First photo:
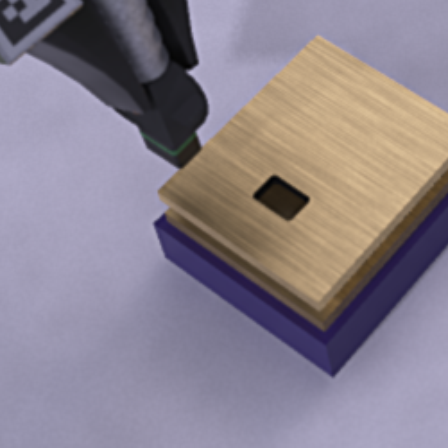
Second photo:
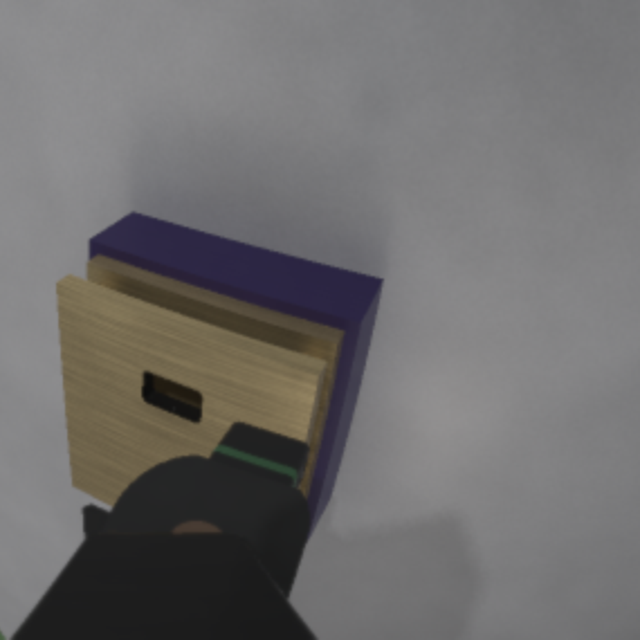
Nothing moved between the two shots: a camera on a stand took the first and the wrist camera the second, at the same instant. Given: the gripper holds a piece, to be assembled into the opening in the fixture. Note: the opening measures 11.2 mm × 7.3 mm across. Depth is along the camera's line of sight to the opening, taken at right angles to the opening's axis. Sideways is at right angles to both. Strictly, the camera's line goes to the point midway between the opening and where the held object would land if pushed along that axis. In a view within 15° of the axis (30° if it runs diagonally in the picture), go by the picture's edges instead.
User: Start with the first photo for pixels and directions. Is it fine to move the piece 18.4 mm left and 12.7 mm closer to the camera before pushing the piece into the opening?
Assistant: No. That move goes the wrong way. Tilt the piece's tail end 3 degrees right, pivoting on its tip. Move the piece 18.4 mm right and 12.7 mm closer to the camera. Then guide it straight in.
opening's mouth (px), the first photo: x=281, y=197
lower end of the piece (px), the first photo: x=174, y=148
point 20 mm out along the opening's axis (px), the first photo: x=268, y=143
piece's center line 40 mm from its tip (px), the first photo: x=125, y=28
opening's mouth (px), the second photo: x=171, y=397
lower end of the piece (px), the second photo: x=269, y=449
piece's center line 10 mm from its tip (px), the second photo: x=239, y=499
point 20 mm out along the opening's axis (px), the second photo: x=98, y=473
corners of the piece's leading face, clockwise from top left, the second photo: x=235, y=419, x=310, y=442, x=302, y=477, x=230, y=454
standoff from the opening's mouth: 10.7 mm
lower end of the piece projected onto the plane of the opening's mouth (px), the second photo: x=298, y=402
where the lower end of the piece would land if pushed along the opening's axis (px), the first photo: x=183, y=176
